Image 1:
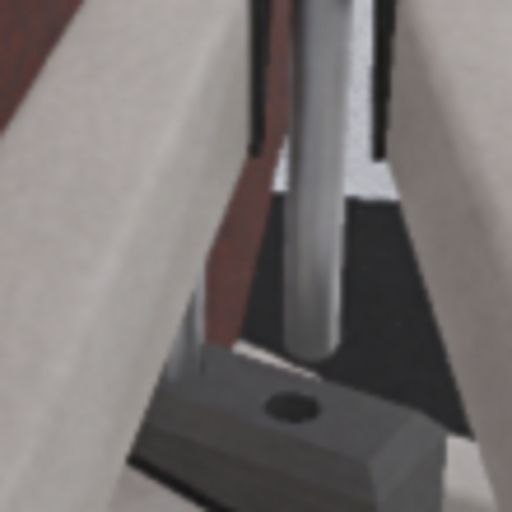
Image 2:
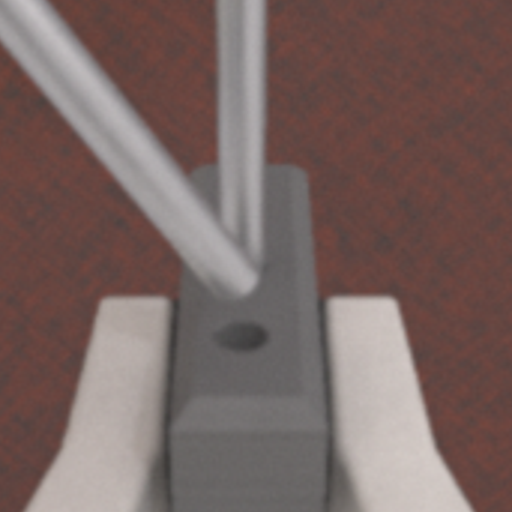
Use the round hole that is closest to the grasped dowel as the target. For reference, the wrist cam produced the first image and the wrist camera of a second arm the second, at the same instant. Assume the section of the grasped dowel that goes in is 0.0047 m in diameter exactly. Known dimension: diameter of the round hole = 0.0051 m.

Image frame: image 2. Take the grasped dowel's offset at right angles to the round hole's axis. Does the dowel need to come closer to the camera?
No.
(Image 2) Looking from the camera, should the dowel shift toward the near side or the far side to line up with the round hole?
Far side
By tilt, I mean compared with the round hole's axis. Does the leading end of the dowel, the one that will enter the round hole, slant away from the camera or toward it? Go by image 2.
away
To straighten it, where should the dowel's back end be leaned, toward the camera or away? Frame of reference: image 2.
It should be leaned away from the camera.
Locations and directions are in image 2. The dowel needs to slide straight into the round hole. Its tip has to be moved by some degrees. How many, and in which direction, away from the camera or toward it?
14 degrees, toward the camera.
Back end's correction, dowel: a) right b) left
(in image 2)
a
